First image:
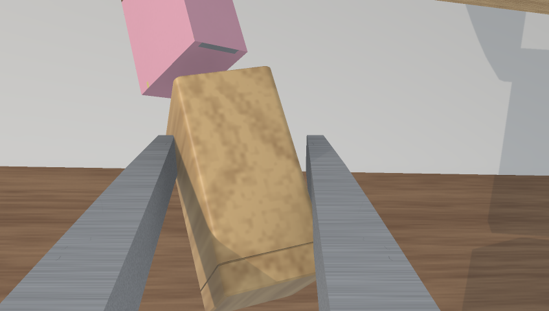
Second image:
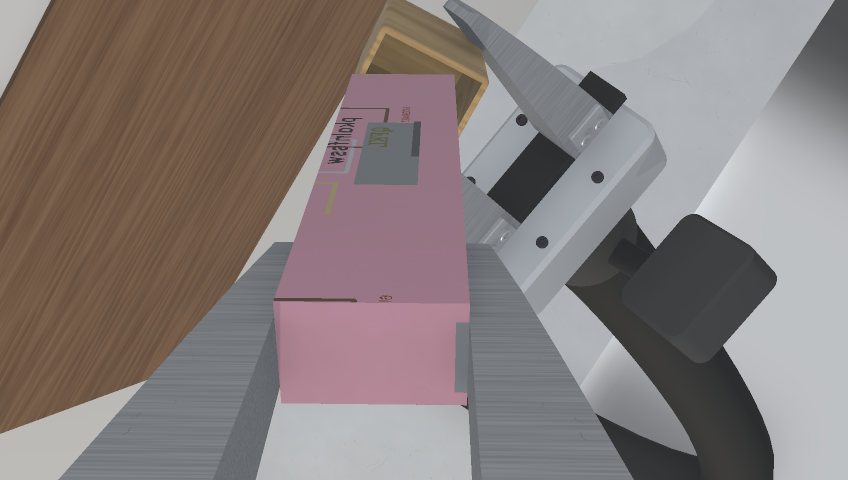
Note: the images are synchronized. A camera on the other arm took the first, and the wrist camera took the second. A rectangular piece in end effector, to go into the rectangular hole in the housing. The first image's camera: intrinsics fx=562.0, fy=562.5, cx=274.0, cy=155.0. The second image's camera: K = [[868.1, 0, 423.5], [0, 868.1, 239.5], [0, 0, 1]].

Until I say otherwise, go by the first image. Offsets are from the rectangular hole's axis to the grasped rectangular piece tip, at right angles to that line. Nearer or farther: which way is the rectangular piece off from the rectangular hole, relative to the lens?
Farther
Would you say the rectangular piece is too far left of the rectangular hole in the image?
Yes
